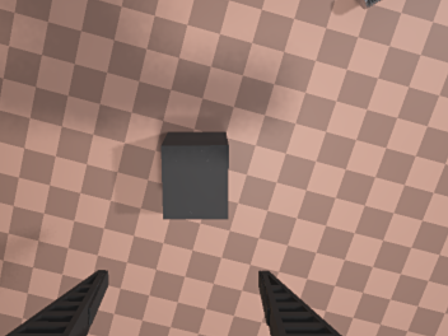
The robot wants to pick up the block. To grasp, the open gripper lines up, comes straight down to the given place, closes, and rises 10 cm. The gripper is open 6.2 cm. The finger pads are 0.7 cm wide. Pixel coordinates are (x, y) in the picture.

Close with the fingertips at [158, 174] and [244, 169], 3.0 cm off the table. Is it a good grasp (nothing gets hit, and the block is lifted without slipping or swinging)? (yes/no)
yes
